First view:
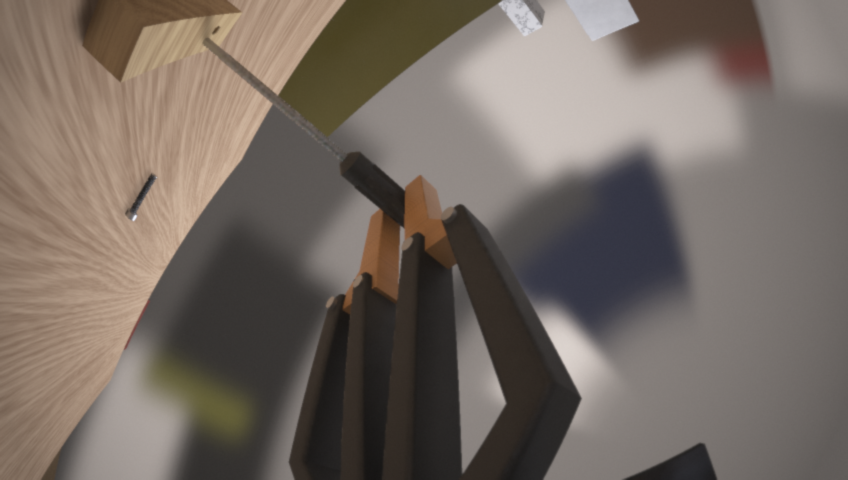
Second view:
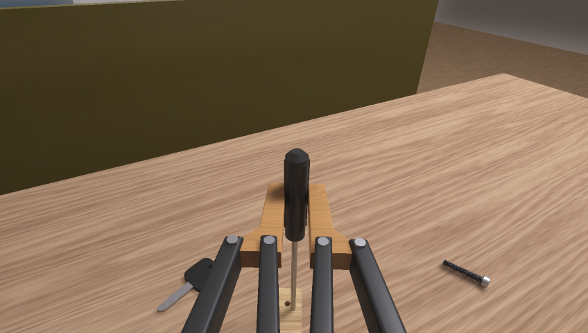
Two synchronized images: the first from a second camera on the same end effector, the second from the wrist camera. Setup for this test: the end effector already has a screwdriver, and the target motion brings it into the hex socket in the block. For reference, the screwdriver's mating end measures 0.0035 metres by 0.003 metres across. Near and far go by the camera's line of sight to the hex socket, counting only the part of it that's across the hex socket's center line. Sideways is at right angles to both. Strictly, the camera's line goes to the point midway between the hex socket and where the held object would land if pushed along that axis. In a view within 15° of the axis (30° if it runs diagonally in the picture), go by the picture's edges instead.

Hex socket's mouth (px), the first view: (216, 30)
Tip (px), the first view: (205, 40)
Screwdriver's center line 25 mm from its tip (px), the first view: (251, 79)
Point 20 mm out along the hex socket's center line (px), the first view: (252, 60)
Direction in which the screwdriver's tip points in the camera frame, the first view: [-0.68, -0.57, -0.47]
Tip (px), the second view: (292, 308)
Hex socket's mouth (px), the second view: (287, 303)
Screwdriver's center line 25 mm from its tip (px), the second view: (293, 286)
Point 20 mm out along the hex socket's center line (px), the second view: (287, 286)
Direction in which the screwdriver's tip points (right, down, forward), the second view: [-0.02, 0.83, 0.56]
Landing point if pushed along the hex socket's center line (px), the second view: (292, 309)
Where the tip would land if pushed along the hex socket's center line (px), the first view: (204, 40)

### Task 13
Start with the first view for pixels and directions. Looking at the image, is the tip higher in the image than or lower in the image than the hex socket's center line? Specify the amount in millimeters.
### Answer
5.4 mm lower

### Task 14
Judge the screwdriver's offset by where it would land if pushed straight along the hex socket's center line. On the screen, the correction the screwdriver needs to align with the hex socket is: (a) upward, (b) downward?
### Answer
(a) upward

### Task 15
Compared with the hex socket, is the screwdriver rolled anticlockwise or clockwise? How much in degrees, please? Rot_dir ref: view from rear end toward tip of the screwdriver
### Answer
Unclear from this view: probably between 27° clockwise and 20° anticlockwise. I'd look again from closer, or from another side.

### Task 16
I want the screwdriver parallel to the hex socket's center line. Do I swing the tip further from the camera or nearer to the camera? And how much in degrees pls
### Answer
0°

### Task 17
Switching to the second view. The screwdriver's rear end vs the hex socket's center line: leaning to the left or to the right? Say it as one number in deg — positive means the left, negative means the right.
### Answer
0
